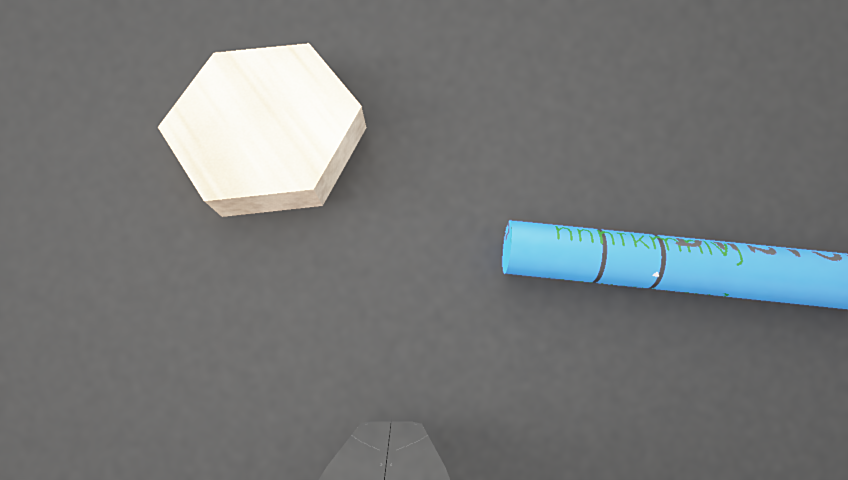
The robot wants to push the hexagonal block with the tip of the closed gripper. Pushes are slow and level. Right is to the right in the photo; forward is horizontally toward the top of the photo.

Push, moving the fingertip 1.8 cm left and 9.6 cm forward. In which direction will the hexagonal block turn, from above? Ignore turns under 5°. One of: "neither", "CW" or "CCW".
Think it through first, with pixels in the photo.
The push goes from (391, 428) to (347, 125).
In the photo, it goes mostly up.
The center of mass is at (266, 127).
The push's line passes right of the center of mass.
Pushing up, right of the center of mass, turns it counterclockwise.
Answer: CCW

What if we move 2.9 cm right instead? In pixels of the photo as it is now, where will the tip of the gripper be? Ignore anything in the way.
(500, 428)

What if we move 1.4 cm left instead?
(338, 428)
